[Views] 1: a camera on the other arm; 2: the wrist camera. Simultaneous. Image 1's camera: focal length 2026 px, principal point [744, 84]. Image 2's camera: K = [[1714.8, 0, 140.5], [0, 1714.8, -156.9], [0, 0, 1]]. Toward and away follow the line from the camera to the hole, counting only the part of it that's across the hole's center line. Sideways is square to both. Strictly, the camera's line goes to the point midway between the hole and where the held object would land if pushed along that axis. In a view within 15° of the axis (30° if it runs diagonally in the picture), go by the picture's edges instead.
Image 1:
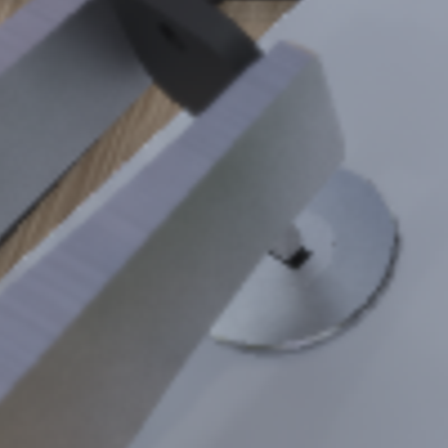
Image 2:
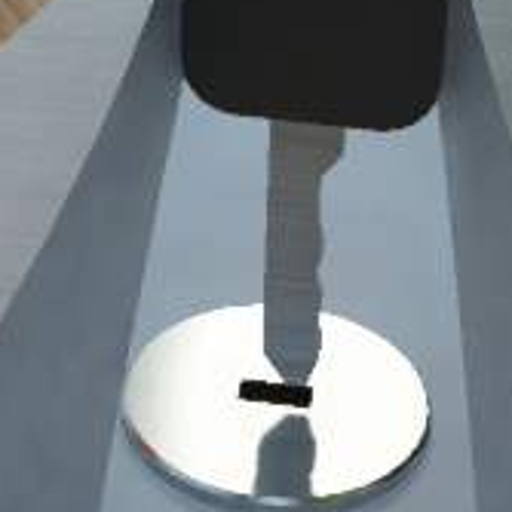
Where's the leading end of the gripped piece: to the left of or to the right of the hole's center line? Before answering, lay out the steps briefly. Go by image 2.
Tip at [297, 376], hole at [275, 393]
Gap along the axis ≈ 2.6 mm
Pushed straight in, it lands at [296, 400]
Its miss has a component of 21.0 px to the right
Scale that way ≈ 11.3 px/mm
Offset = 21.0 / 11.3 = 1.9 mm
Final answer: Right

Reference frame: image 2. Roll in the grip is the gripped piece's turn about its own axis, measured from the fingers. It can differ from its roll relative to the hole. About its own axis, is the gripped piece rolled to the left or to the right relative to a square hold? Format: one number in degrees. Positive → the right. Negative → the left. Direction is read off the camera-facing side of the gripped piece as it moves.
-6

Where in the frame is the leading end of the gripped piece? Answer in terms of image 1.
[288, 249]

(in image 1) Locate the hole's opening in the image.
[285, 250]

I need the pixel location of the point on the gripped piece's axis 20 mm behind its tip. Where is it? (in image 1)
[244, 154]

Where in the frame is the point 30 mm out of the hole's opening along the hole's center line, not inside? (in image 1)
[217, 104]

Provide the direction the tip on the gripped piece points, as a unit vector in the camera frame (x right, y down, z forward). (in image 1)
[0.07, 0.61, 0.79]

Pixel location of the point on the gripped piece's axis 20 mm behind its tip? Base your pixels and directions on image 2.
[306, 177]

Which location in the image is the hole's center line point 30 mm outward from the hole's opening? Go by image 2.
[287, 93]

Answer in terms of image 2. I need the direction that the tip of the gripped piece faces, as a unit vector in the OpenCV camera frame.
[-0.01, 0.94, 0.34]

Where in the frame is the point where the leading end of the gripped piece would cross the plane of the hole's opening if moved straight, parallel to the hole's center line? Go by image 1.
[293, 261]

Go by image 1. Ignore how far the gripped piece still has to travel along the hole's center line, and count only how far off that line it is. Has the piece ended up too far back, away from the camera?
No
